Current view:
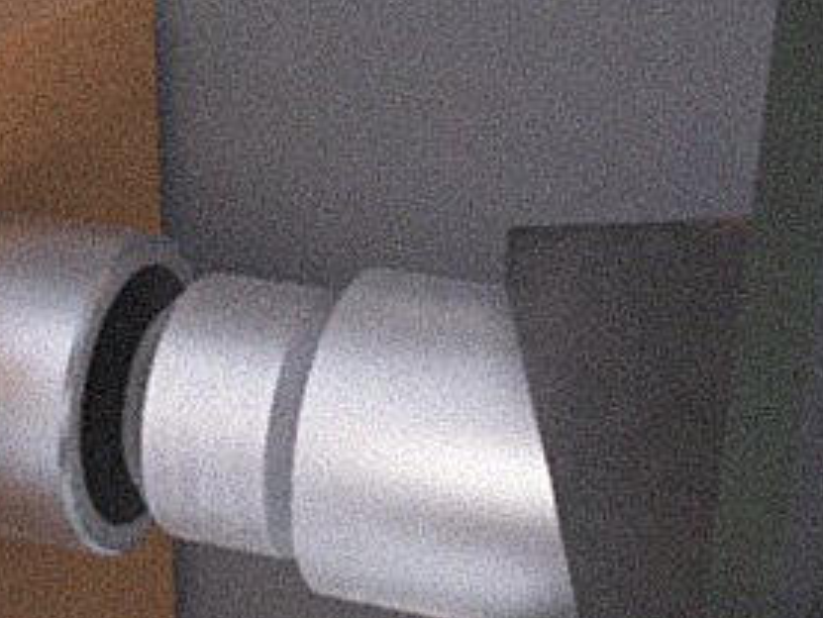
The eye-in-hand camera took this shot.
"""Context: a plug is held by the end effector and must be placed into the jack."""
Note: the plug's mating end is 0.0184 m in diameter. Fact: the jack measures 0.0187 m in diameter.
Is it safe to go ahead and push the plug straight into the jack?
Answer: Yes. It's lined up and straight, so slide it straight in.
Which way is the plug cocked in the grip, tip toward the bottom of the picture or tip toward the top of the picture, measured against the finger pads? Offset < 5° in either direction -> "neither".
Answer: neither
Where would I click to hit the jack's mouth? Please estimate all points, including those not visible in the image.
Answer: (140, 395)
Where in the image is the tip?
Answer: (164, 399)
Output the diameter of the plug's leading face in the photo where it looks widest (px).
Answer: 184
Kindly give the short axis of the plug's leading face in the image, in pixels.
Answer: 74
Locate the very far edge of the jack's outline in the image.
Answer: (191, 404)
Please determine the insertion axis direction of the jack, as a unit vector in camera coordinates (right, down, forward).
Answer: [-0.93, -0.17, 0.33]
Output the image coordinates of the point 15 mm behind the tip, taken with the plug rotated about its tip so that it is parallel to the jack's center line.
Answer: (367, 434)
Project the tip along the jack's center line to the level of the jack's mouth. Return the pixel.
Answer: (140, 395)
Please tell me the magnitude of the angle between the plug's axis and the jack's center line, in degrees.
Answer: 0
